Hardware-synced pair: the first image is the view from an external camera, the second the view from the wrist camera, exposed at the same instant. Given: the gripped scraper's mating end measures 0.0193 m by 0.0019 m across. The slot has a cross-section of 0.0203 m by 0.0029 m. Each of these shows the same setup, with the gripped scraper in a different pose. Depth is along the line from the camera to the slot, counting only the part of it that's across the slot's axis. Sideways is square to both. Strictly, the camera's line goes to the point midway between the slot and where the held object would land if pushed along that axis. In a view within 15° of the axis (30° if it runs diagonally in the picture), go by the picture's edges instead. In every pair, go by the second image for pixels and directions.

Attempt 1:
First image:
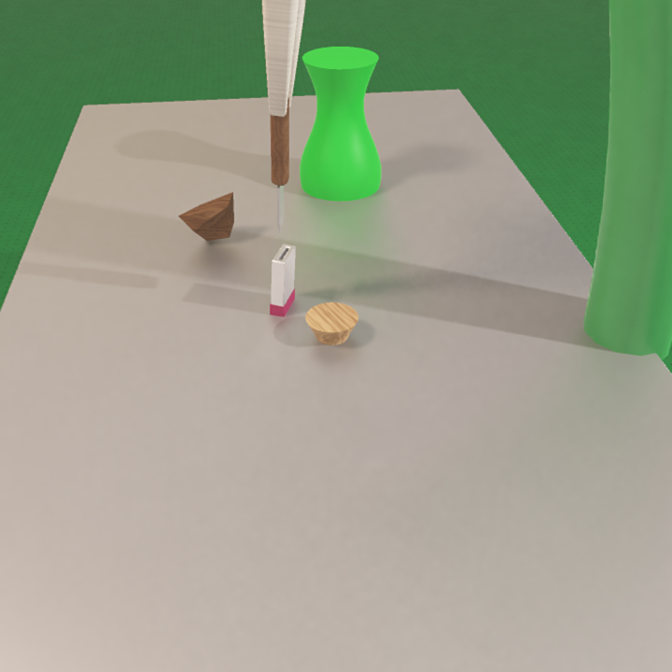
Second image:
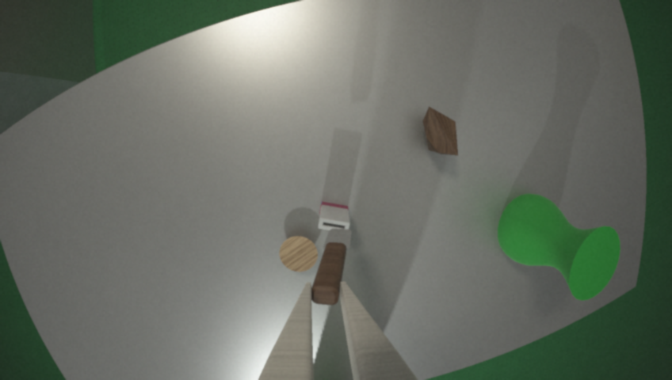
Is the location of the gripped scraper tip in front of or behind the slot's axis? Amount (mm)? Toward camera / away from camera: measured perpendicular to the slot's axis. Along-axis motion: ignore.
3.7 mm in front
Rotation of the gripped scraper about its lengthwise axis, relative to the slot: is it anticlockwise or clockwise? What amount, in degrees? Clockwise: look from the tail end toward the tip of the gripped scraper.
8.8° anticlockwise
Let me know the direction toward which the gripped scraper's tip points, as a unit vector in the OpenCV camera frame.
[0.10, -0.22, 0.97]

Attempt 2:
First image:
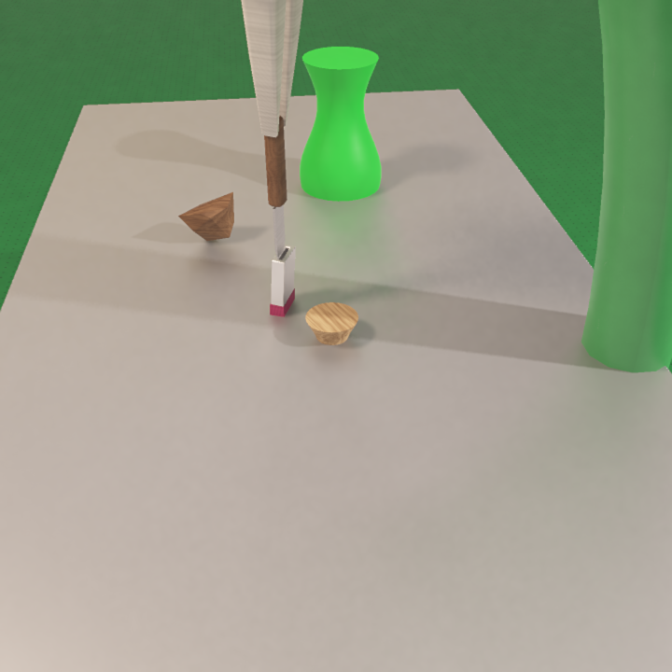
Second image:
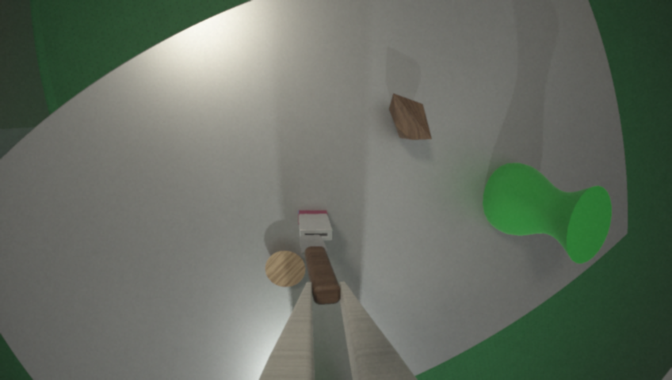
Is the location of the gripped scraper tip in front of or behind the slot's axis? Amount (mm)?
1.9 mm in front
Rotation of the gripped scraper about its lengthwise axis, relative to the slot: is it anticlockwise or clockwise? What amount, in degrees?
0.0°
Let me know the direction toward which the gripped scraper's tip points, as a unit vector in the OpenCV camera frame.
[-0.16, -0.17, 0.97]

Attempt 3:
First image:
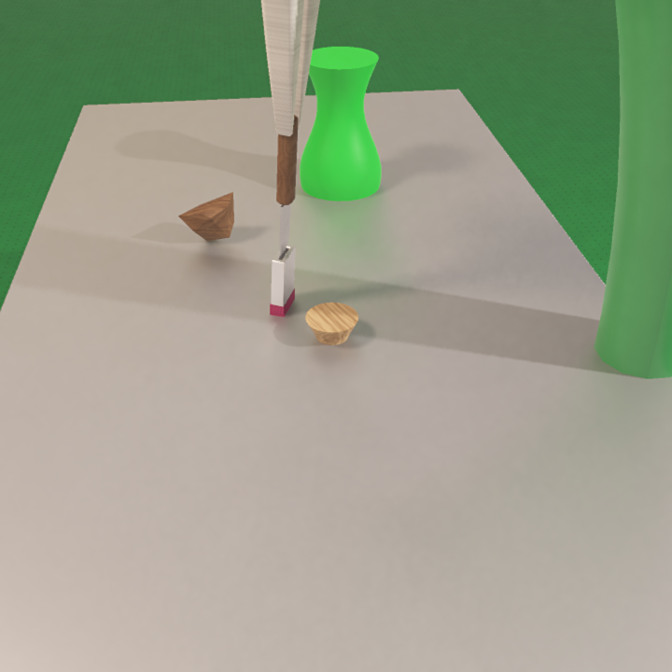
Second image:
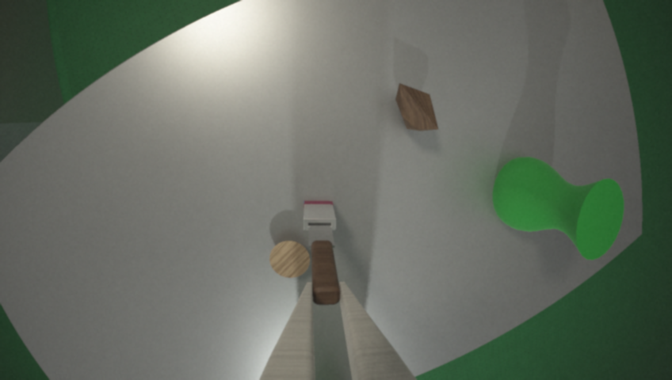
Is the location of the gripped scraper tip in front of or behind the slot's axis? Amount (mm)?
0.0 mm
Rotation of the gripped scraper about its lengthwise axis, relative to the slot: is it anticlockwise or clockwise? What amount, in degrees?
0.0°
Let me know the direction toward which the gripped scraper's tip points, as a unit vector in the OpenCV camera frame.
[-0.08, -0.26, 0.96]

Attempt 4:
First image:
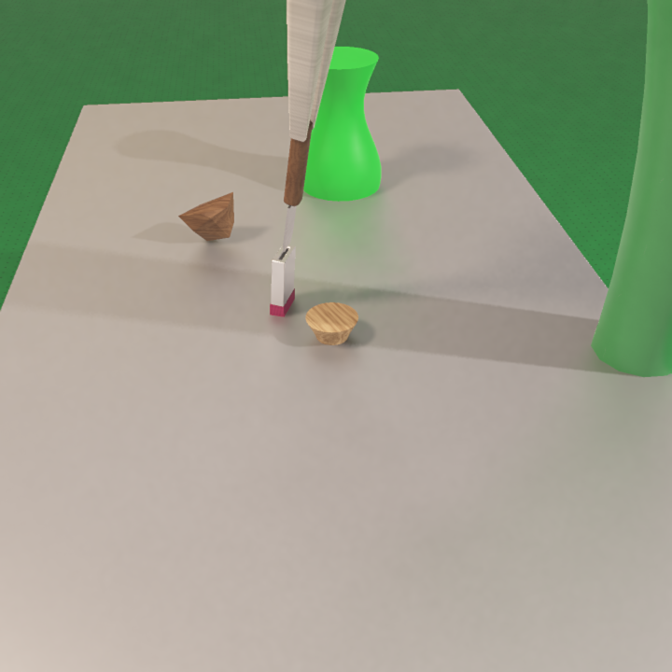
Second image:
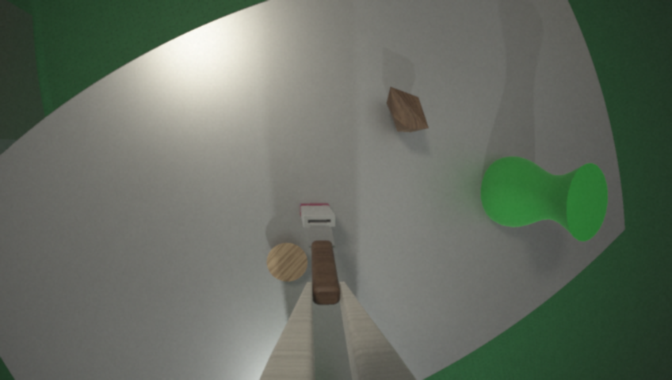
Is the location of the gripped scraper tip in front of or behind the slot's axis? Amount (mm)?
2.1 mm behind
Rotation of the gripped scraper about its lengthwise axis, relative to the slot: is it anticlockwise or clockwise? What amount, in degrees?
0.0°
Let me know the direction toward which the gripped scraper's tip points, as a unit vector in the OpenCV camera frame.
[-0.08, -0.26, 0.96]

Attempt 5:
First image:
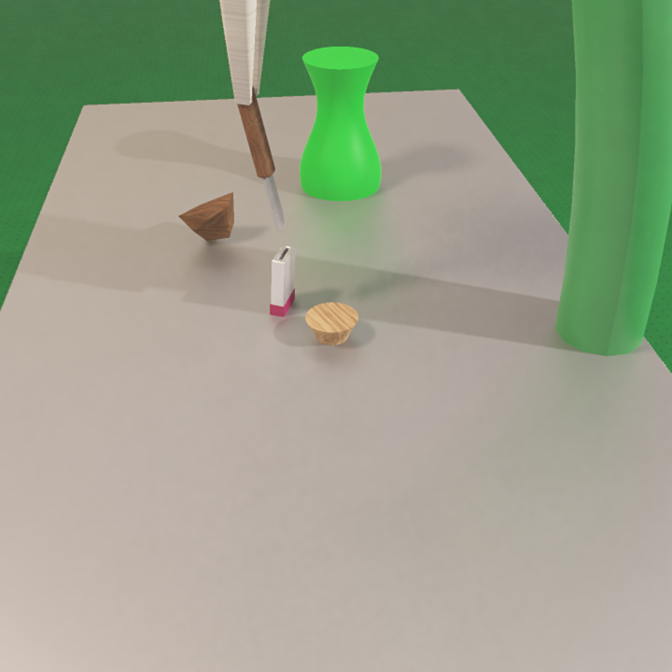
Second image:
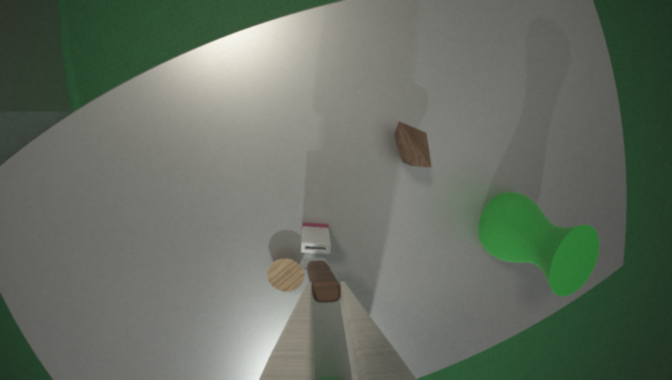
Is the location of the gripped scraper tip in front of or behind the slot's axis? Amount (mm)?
2.3 mm in front
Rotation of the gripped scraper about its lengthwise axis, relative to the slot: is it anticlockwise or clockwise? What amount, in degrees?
4.0° anticlockwise
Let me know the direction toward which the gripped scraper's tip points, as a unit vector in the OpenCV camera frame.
[-0.14, 0.04, 0.99]
